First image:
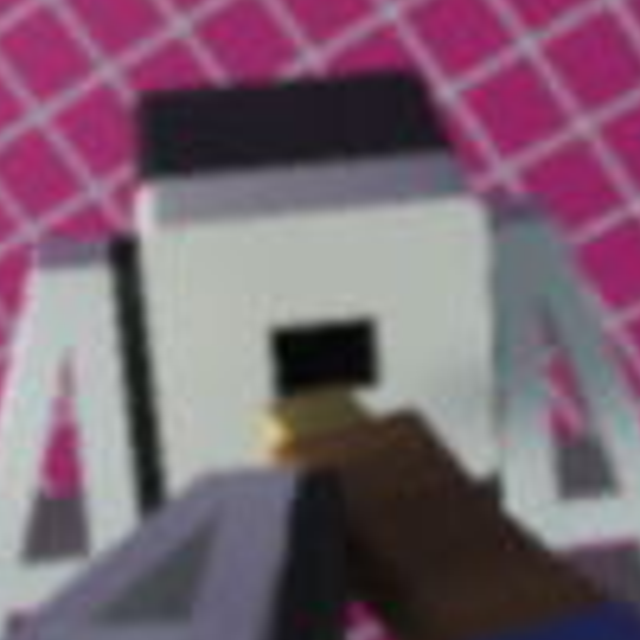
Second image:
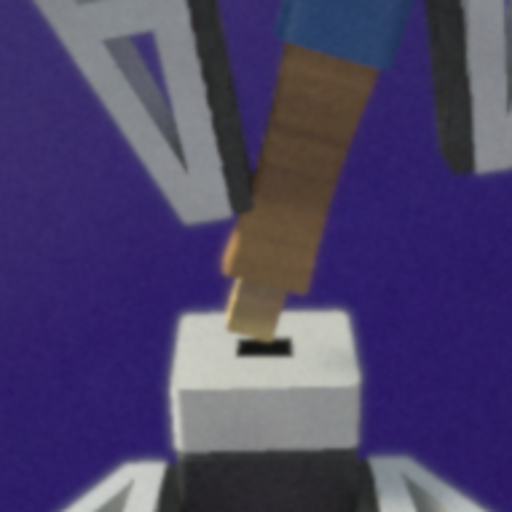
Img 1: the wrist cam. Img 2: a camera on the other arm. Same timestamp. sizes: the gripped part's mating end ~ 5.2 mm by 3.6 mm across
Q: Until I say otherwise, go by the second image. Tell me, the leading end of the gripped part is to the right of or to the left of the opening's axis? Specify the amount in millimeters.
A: left, 1.8 mm
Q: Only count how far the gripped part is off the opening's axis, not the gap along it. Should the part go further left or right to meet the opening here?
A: right
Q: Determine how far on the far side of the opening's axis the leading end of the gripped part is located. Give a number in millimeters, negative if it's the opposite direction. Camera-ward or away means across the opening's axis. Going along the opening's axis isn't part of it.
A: -2.3
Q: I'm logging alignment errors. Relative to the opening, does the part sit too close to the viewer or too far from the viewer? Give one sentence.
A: It sits too close to the viewer.
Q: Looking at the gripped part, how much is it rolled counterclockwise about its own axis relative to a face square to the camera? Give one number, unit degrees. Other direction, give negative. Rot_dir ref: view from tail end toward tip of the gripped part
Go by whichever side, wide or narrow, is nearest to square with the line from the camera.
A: 7.2
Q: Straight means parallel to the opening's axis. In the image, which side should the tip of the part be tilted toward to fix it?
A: Right
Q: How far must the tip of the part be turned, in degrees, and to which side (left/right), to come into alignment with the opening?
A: 16.6 degrees, right
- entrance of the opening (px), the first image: (325, 357)
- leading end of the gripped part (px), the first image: (304, 421)
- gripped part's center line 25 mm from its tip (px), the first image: (492, 619)
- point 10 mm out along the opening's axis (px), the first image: (342, 431)
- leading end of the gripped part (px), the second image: (248, 329)
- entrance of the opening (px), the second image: (264, 347)
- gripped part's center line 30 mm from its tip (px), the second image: (329, 60)
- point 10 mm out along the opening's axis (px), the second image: (263, 266)
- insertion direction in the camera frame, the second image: [0.01, 0.88, 0.48]
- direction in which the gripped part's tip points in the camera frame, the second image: [-0.27, 0.85, 0.46]
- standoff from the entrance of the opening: 3.5 mm
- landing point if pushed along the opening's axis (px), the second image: (249, 357)
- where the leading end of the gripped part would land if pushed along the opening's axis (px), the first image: (299, 396)
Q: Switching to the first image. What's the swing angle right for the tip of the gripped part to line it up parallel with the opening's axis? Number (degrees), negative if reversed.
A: 16.4
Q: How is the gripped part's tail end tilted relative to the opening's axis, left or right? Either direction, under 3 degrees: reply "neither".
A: right
